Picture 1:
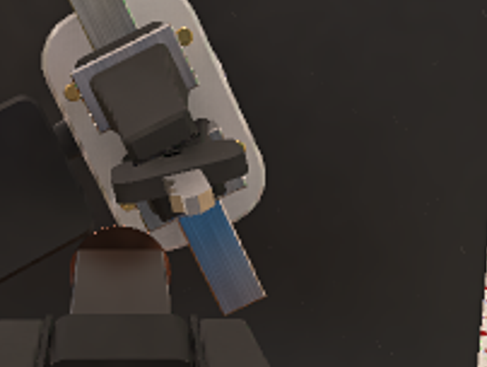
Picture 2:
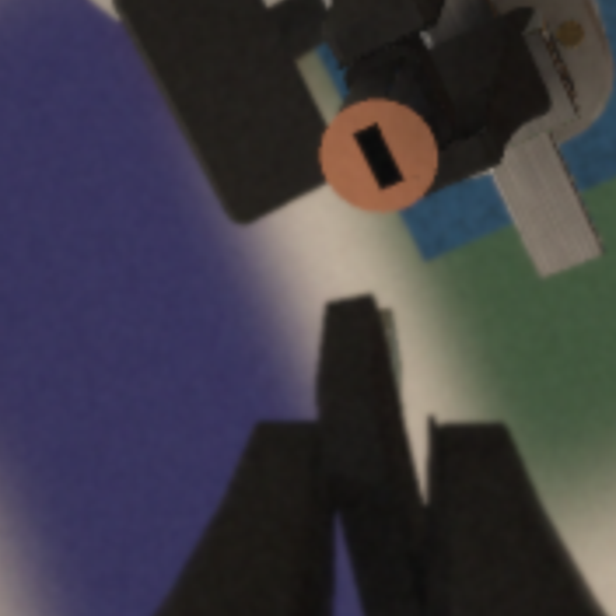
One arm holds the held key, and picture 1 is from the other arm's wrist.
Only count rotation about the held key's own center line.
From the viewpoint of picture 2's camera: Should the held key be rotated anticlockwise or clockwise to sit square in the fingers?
Clockwise

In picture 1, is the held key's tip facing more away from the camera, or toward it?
Toward

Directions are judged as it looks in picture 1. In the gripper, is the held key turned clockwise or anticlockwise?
Clockwise

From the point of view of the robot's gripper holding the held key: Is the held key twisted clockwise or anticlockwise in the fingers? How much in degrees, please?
Anticlockwise, 13°

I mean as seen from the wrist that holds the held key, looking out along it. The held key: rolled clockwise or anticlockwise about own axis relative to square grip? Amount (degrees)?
Anticlockwise, 13°
